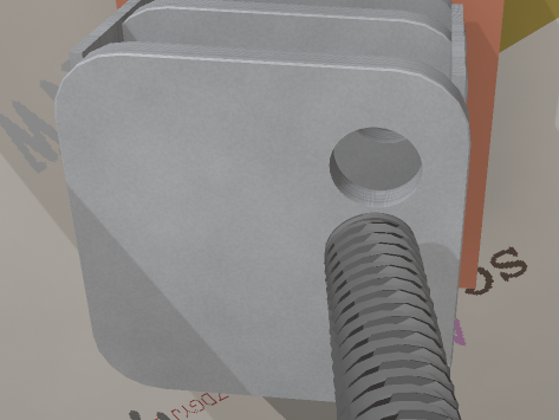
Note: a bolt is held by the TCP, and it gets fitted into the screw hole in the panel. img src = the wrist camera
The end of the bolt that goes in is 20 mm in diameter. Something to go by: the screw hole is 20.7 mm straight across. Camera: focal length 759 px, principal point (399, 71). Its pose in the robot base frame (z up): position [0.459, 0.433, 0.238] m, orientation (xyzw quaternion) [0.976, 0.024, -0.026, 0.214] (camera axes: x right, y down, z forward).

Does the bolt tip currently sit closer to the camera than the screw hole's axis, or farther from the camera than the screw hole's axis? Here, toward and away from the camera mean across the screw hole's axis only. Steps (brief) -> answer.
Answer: Tip at (370, 248), screw hole at (375, 168)
Gap along the axis ≈ 14.7 mm
Pushed straight in, it lands at (376, 207)
Its miss has a component of 38.4 px farther from the camera
Scale that way ≈ 3.76 px/mm
Offset = 38.4 / 3.76 = 10.2 mm
Answer: farther
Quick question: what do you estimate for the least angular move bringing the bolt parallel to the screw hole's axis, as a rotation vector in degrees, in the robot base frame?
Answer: [-2, -12, 0]
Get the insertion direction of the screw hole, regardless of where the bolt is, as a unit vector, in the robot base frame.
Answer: [0.00, 0.00, -1.00]
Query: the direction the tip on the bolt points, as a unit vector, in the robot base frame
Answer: [-0.20, 0.03, -0.98]
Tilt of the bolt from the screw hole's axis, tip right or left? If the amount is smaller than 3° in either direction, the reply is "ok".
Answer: left
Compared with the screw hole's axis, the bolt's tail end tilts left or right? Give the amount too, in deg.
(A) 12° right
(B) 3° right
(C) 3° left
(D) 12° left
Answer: A
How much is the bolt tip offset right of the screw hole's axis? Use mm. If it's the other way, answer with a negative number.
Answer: 1.6
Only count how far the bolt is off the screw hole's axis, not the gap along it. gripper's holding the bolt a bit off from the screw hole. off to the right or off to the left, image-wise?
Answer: to the right
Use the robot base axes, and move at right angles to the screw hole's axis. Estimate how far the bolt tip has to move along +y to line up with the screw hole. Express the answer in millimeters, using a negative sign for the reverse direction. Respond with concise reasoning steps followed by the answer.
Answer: Move right ≈ -1.6 mm, along [0.99, -0.11, 0.00]
Move farther from the camera ≈ -10.2 mm, along [-0.11, -0.99, 0.00]
y: -1.6 × -0.11 + -10.2 × -0.99 = 10.3 mm
Answer: 10.3
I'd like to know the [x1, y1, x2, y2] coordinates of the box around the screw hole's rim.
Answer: [329, 127, 422, 207]
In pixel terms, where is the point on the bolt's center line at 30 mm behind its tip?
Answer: (389, 360)
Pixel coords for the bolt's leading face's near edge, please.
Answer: (376, 213)
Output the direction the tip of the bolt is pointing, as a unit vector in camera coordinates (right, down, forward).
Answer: [-0.14, -0.45, 0.88]
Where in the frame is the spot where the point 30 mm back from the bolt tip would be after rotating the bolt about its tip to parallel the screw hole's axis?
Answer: (353, 357)
